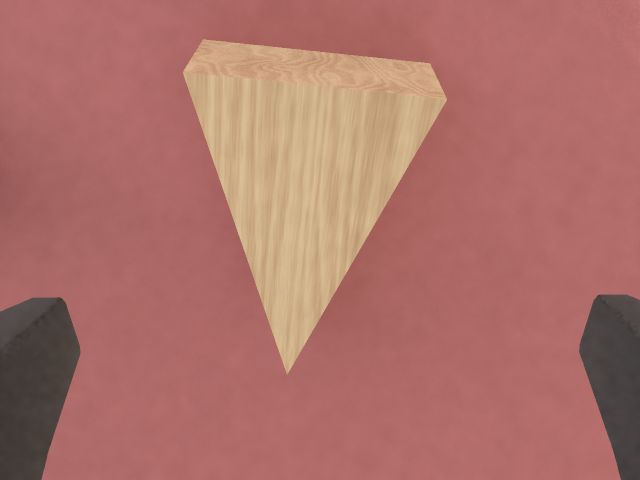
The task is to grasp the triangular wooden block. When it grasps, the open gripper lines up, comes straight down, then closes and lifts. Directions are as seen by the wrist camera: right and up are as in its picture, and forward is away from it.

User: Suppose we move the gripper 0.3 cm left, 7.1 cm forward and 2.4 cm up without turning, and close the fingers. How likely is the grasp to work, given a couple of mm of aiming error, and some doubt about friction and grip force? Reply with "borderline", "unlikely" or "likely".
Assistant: likely
